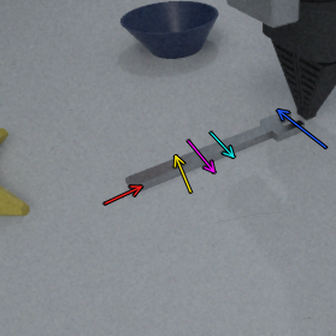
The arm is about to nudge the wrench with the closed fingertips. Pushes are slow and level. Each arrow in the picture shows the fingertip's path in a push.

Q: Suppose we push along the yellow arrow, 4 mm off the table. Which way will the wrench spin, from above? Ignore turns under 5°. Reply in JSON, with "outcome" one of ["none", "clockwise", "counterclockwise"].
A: {"outcome": "clockwise"}
